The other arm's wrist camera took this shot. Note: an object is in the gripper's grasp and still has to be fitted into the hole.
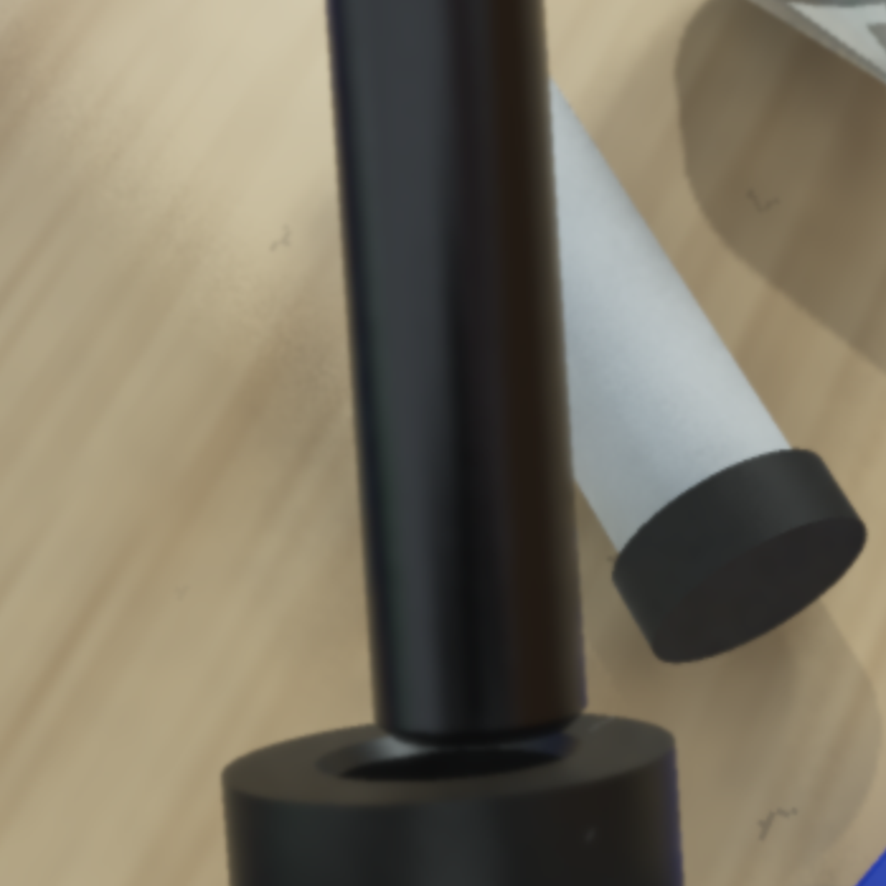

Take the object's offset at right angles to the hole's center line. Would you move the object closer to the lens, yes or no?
No

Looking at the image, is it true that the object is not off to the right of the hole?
No
